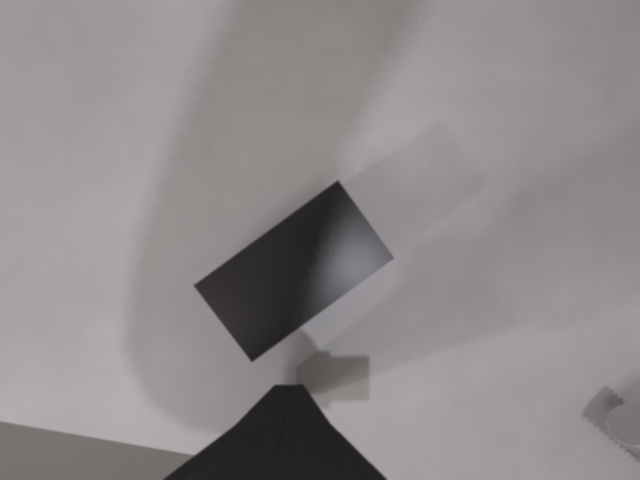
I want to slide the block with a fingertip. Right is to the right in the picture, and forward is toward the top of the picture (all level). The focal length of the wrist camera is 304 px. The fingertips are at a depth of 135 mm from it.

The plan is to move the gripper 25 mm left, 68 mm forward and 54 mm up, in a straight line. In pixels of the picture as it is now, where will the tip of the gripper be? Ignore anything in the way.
(174, 252)

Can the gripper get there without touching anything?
No
